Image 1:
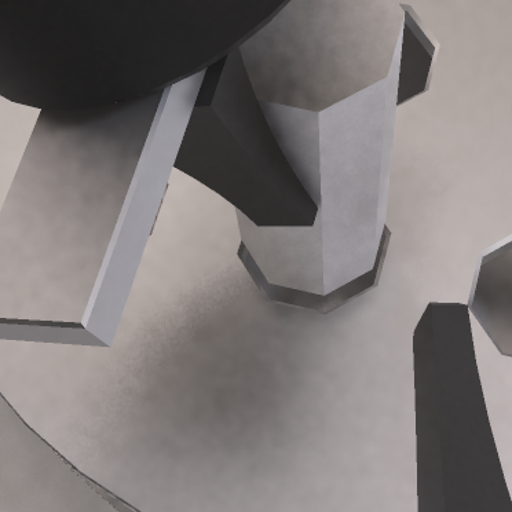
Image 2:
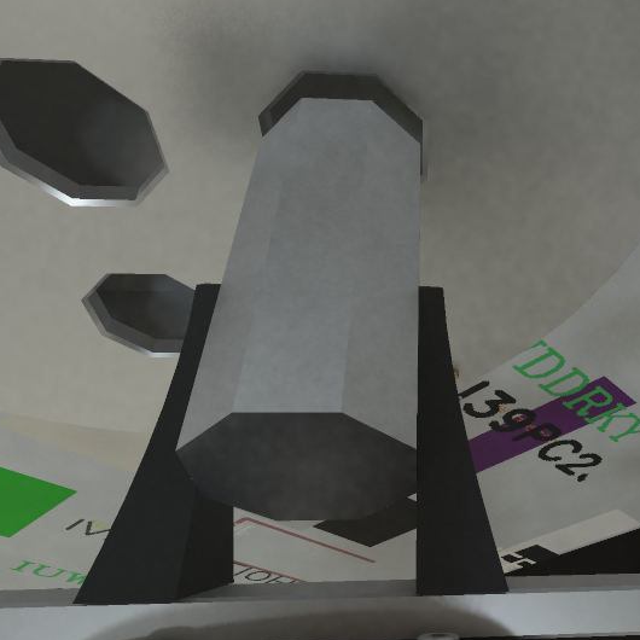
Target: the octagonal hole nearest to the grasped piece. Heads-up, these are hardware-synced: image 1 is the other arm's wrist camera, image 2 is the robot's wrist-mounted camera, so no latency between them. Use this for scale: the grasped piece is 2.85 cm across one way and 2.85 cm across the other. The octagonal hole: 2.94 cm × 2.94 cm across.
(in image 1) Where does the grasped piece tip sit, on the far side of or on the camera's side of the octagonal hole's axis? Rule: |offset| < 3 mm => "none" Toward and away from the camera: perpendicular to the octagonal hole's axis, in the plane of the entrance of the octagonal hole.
none
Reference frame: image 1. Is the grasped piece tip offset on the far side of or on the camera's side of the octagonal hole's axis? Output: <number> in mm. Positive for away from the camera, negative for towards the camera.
0.0
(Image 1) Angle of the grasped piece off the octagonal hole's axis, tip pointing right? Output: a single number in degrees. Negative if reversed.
0
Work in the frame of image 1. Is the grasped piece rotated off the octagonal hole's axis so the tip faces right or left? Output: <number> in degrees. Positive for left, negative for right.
0
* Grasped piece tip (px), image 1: (313, 229)
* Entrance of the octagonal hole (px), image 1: (314, 243)
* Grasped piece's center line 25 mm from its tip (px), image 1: (310, 165)
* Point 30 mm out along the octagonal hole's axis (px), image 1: (310, 169)
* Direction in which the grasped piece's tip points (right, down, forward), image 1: [0.01, 0.32, 0.95]
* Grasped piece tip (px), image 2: (344, 168)
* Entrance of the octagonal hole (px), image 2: (347, 149)
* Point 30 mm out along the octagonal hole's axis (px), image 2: (333, 255)
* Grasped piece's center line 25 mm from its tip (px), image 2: (332, 261)
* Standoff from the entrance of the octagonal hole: 6.3 mm
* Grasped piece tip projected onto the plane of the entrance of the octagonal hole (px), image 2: (347, 149)
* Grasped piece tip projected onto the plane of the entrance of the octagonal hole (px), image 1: (314, 243)
